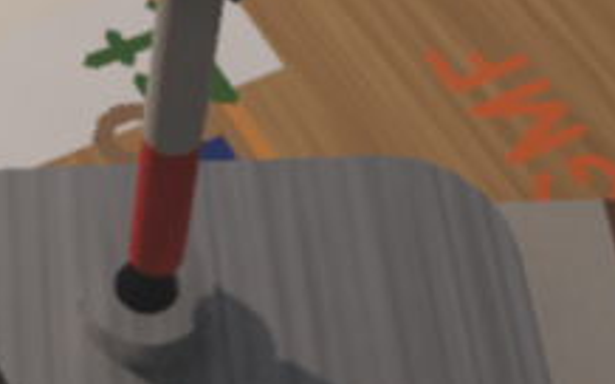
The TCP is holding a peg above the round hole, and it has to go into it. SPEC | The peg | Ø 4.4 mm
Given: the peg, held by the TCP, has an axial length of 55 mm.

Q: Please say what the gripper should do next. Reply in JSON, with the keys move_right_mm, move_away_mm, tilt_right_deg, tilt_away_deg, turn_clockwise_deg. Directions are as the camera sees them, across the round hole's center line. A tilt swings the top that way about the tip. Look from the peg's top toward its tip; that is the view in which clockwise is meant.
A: {"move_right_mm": -0.5, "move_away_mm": -1.0, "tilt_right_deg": -1, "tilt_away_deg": -1, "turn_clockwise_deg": 0}
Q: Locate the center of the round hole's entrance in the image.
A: [147, 285]
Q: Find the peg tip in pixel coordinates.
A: [156, 252]
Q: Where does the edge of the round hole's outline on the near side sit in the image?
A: [144, 314]
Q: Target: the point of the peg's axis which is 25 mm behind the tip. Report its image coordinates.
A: [184, 44]
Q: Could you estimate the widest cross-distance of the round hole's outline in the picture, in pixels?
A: 67 px
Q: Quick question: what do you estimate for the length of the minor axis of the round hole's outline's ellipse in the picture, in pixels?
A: 57 px
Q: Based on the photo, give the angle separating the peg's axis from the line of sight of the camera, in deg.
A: 34 deg
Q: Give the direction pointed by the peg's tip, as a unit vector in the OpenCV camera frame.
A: [-0.05, 0.67, 0.74]
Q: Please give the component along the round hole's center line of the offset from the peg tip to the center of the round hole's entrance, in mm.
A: 3 mm
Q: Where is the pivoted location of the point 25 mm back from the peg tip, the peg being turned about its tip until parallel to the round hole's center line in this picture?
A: [174, 50]
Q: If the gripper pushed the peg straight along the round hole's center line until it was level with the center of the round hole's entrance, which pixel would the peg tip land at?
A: [154, 275]
